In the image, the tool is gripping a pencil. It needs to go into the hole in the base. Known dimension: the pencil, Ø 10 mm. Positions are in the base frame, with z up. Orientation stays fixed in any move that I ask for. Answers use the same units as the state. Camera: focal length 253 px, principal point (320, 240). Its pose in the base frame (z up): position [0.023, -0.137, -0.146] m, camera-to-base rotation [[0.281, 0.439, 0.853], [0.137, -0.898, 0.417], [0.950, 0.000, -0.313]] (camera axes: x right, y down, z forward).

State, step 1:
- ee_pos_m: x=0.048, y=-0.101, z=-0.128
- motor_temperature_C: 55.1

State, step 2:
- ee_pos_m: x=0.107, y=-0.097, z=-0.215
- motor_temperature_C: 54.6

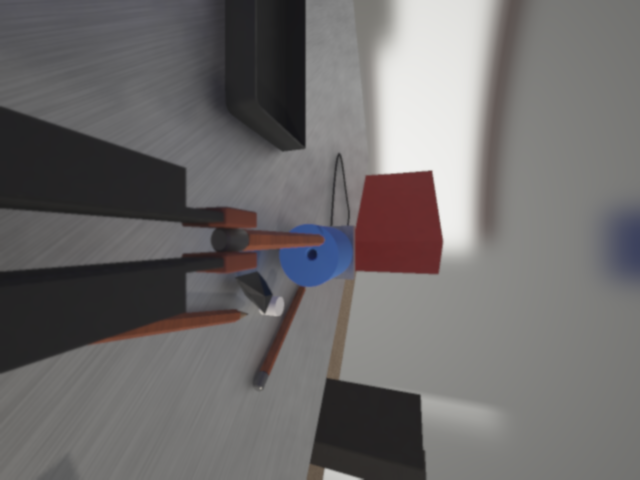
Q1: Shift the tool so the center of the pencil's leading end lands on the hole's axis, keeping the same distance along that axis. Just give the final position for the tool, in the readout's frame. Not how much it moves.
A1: x=0.113, y=-0.109, z=-0.229

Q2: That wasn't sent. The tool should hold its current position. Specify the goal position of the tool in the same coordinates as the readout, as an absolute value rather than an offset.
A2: x=0.107, y=-0.097, z=-0.215

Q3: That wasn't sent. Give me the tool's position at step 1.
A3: x=0.048, y=-0.101, z=-0.128

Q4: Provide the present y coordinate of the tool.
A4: -0.097
